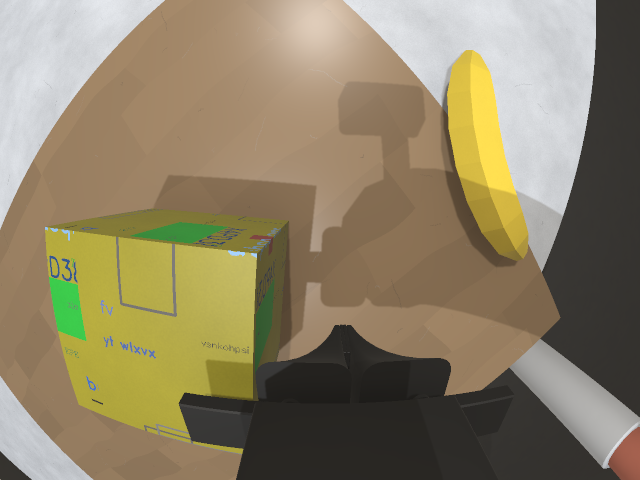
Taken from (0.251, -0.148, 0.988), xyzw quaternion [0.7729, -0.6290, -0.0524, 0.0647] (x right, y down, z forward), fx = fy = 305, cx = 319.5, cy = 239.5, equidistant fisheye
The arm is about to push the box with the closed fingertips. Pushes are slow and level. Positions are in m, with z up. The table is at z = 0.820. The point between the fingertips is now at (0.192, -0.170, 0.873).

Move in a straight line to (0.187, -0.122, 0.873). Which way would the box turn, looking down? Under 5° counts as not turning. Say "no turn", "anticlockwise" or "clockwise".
no turn

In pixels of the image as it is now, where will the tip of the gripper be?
(229, 325)

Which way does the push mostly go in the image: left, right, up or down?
left

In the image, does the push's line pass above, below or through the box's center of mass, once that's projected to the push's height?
Through it

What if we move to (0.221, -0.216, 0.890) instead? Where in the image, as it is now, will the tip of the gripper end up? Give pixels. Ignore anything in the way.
(477, 308)

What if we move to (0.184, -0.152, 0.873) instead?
(297, 348)
